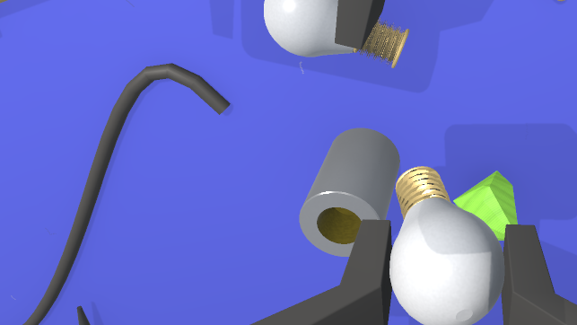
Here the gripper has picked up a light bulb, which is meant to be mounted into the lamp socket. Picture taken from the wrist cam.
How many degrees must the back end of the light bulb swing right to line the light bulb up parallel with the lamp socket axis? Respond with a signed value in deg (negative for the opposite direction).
-21

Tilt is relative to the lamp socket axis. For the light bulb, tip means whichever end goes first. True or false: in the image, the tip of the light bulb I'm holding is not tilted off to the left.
False

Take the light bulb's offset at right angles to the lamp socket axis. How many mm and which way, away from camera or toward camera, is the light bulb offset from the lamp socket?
30 mm toward the camera.

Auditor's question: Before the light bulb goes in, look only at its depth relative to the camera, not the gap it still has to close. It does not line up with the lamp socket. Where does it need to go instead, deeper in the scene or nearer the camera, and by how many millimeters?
Deeper in the scene, 30 mm
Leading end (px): [417, 183]
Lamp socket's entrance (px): [340, 226]
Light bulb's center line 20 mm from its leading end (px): [435, 233]
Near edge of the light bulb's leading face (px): [423, 165]
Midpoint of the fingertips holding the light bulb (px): [447, 253]
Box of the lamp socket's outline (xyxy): [317, 207, 363, 244]
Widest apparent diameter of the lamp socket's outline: 47 px
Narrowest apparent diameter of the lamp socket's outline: 35 px
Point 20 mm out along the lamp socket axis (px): [322, 273]
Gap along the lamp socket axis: 0.006 m
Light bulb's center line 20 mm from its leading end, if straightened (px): [408, 231]
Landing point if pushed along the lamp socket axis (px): [420, 171]
